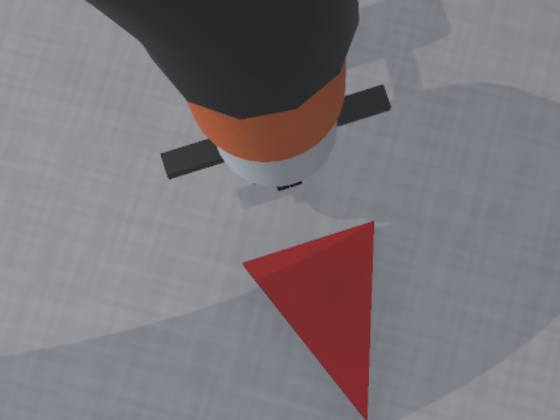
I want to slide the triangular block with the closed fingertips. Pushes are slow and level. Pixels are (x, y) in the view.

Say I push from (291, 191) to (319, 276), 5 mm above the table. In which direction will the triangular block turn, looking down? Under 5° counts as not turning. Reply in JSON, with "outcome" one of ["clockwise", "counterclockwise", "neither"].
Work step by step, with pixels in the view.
In the view, it goes mostly down.
The center of mass is at (327, 302).
The push's line passes through the center of mass.
Pushing down, through the center of mass, slides it with almost no turn.
Answer: {"outcome": "neither"}
